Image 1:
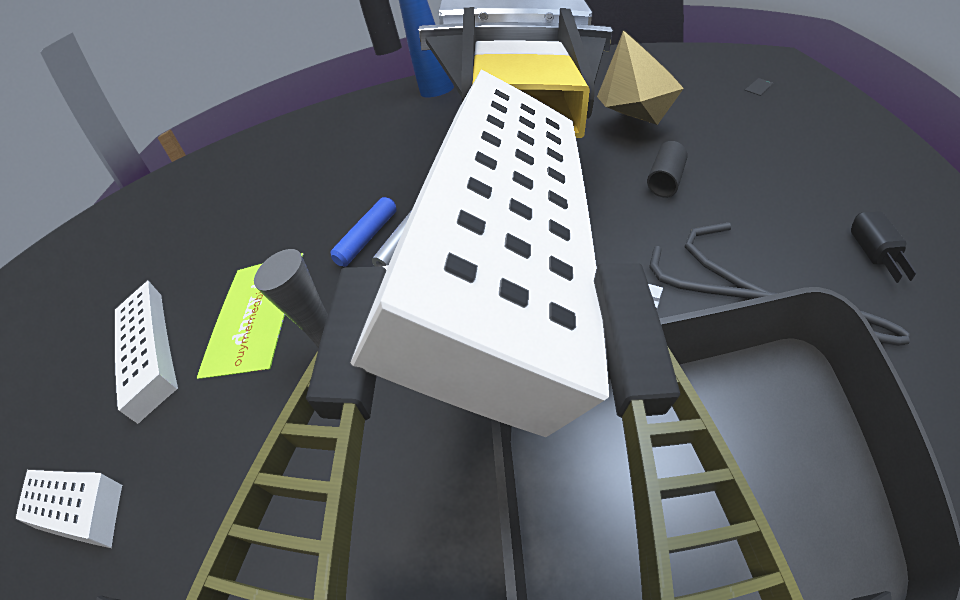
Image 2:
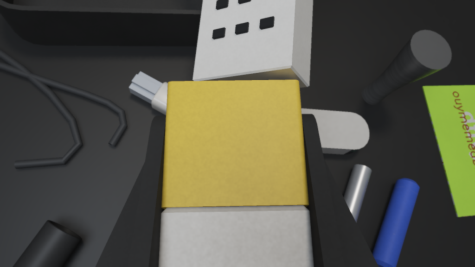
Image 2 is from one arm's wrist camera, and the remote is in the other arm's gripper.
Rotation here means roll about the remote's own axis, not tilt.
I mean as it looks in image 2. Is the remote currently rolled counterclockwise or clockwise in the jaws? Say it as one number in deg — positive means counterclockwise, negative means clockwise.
30

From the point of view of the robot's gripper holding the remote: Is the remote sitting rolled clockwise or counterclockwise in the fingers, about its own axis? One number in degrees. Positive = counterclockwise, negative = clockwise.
-30

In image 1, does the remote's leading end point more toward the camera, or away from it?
Away

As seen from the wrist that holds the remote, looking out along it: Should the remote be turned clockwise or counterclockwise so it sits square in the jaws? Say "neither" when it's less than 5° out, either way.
Counterclockwise

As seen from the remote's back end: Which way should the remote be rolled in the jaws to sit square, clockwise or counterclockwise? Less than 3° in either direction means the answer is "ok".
Counterclockwise
